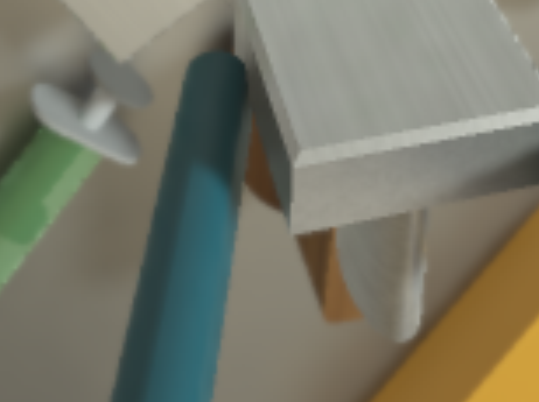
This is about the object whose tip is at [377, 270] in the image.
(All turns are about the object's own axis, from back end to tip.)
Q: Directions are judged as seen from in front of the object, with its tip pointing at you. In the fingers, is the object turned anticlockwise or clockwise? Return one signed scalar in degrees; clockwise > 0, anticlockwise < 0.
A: 17

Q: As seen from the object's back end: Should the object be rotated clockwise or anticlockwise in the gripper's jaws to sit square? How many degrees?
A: Clockwise, 17°

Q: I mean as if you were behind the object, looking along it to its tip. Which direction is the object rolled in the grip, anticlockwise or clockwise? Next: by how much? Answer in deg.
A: Anticlockwise, 17°
